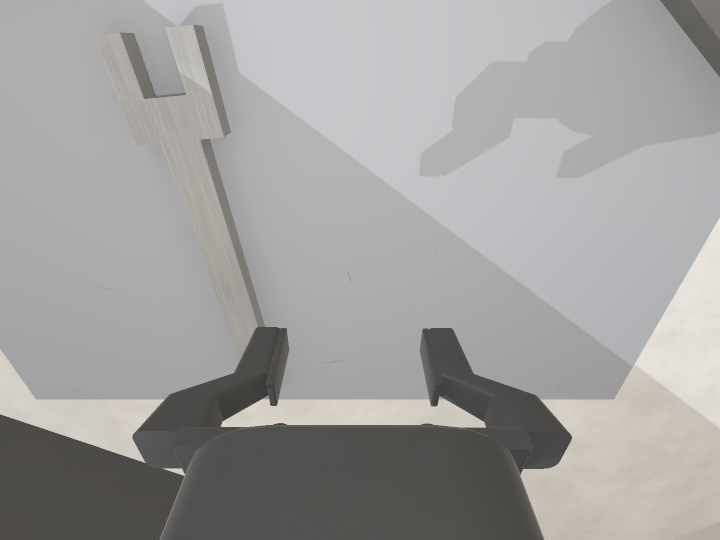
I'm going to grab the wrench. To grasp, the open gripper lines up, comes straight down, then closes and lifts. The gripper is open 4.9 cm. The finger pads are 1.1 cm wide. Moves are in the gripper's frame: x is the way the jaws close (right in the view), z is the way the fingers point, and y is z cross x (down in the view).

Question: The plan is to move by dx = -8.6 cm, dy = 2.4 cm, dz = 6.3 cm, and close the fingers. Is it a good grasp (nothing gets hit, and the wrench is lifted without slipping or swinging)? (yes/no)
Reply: no

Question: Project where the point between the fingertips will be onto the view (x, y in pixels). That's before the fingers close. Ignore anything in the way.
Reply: (197, 290)

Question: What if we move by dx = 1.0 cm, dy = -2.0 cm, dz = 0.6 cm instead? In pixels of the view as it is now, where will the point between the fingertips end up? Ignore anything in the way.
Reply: (382, 284)

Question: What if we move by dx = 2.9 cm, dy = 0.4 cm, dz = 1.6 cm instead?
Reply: (425, 320)

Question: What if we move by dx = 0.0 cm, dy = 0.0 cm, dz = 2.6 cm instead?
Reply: (355, 296)

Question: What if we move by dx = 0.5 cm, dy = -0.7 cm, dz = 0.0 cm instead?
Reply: (368, 323)

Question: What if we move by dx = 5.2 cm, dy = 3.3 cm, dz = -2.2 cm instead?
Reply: (494, 447)

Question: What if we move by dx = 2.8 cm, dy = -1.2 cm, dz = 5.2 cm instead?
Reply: (415, 243)

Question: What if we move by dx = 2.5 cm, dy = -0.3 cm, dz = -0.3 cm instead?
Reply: (423, 337)

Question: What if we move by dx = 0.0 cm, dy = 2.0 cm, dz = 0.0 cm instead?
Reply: (354, 377)
